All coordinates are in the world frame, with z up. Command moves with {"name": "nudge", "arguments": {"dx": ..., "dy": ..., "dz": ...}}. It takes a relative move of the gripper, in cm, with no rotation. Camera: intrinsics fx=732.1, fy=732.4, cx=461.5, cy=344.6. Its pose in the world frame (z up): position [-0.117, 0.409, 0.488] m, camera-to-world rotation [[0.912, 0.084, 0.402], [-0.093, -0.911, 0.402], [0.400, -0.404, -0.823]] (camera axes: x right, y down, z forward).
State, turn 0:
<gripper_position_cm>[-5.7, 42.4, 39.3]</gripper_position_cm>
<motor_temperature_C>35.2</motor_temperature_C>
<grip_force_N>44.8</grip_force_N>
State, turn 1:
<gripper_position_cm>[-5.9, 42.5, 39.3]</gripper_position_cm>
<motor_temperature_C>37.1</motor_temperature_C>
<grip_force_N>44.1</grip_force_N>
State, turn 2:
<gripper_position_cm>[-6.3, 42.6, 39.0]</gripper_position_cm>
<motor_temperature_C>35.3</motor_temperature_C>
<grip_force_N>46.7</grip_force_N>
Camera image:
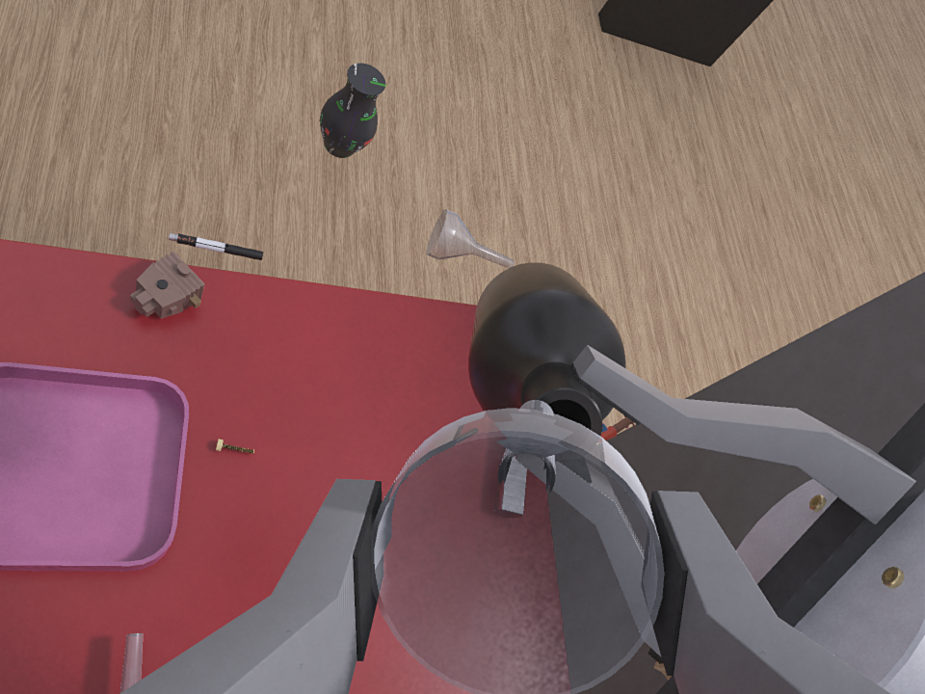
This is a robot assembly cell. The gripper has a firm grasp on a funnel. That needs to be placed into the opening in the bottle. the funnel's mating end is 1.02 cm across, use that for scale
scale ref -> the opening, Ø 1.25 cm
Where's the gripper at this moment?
[-6.3, 42.6, 39.0]

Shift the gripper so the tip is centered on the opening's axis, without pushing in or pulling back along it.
{"name": "nudge", "arguments": {"dx": 0.6, "dy": -0.3, "dz": 0.1}}

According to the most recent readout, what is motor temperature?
35.3 C
